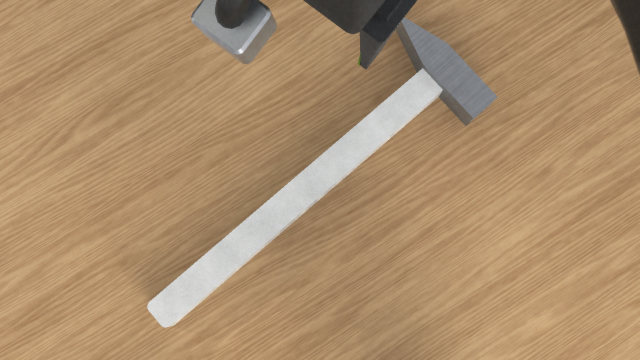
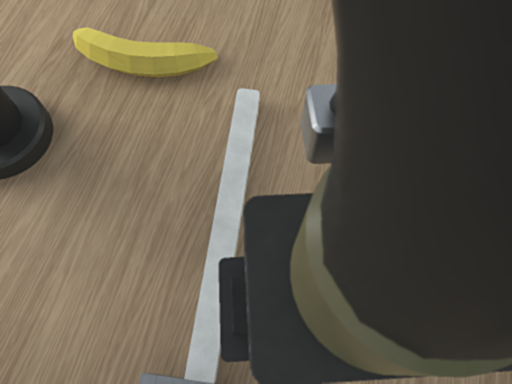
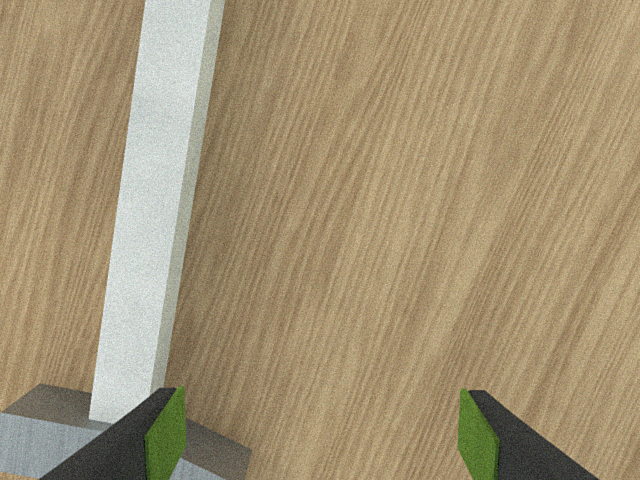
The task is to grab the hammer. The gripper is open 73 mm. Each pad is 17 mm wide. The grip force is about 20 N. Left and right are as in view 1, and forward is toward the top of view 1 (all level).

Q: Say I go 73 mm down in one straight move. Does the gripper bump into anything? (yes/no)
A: yes
